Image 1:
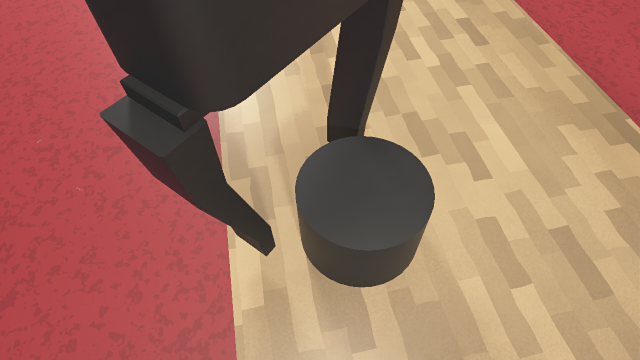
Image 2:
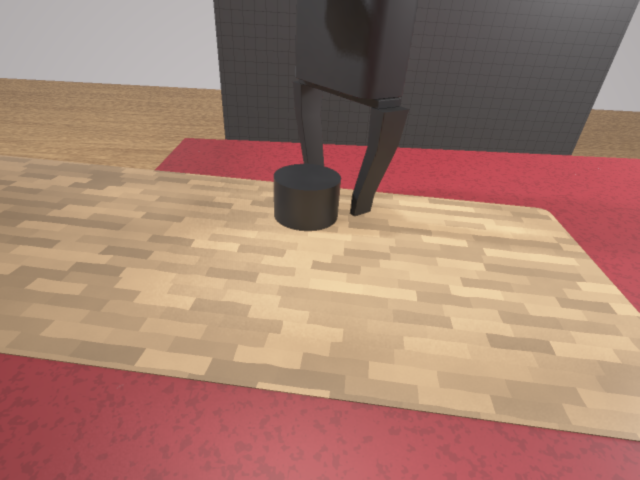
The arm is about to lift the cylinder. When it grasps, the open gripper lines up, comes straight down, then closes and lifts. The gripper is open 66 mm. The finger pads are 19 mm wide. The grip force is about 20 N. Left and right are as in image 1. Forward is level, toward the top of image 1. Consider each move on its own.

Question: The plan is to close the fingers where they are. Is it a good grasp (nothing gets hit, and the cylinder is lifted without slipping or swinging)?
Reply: No

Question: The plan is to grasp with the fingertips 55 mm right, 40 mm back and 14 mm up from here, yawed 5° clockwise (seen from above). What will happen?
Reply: A finger catches its edge, and pushes it aside.

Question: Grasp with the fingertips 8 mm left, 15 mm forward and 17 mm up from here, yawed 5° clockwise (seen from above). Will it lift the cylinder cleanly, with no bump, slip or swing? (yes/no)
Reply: no

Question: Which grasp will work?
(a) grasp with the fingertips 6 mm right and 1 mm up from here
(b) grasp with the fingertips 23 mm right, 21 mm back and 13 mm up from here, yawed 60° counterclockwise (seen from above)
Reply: (b)

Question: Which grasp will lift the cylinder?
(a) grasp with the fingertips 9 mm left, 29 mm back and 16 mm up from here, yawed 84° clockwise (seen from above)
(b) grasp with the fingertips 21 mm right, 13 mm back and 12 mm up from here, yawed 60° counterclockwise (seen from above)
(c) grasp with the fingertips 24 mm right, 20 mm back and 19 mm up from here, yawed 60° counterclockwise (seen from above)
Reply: (c)

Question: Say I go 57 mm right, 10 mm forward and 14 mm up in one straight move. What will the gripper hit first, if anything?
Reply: The cylinder
